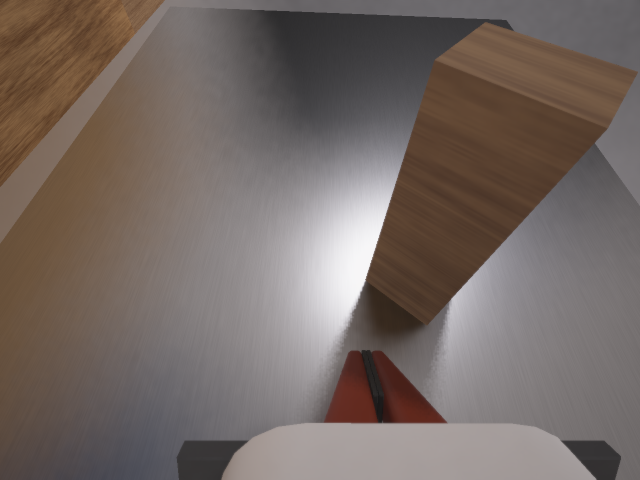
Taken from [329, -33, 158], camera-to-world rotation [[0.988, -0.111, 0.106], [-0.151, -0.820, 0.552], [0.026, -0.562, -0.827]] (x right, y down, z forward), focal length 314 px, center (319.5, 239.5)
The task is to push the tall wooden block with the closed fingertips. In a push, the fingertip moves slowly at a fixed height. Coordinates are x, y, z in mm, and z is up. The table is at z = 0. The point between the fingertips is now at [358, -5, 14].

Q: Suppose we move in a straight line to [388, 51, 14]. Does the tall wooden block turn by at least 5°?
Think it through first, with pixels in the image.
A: The push goes from [365, 362] to [395, 250].
In the image, it goes mostly up.
The center of mass is at [448, 216]. Projected to the push's height, it's at [416, 271].
The push's line passes left of the center of mass.
Pushing up, left of the center of mass, turns it clockwise.
Answer: Yes.
